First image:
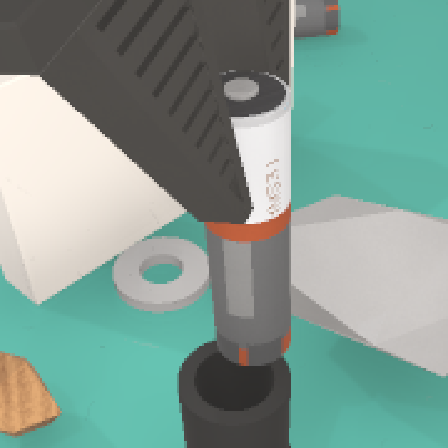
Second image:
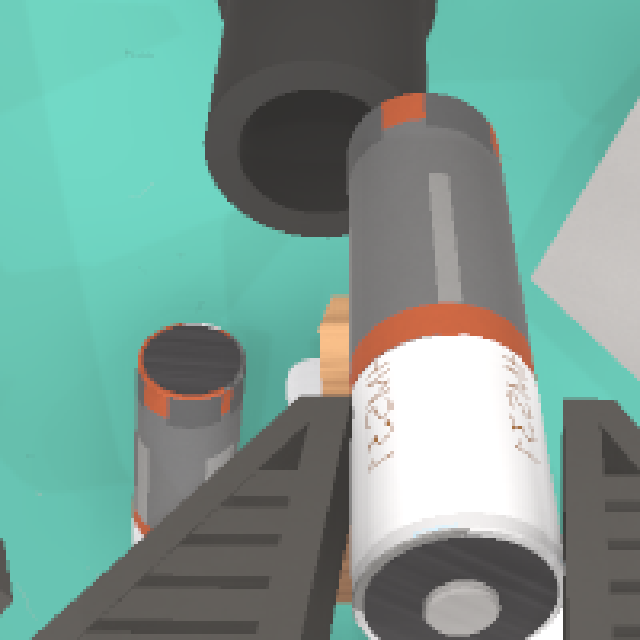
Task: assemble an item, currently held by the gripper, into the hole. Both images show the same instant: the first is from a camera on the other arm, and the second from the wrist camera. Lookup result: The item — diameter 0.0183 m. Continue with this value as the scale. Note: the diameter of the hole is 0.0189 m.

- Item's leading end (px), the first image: [253, 339]

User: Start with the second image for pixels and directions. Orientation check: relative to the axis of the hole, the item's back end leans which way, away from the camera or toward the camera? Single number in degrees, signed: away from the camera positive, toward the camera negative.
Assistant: -2

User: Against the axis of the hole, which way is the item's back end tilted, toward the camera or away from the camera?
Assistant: Toward
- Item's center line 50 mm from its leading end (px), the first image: [244, 163]
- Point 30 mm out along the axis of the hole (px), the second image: [306, 329]
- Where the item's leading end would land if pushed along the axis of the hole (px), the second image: [423, 151]
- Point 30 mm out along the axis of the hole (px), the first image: [230, 287]
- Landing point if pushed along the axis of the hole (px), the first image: [253, 341]
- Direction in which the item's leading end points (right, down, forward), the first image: [0.02, 0.68, 0.73]
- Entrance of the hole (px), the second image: [318, 153]
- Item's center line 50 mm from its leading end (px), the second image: [449, 466]

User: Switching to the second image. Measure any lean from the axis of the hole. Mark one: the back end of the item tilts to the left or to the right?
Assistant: right

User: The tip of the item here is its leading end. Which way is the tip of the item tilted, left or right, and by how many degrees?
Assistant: Left, 2 degrees
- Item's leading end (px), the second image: [423, 154]
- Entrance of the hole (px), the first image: [234, 378]
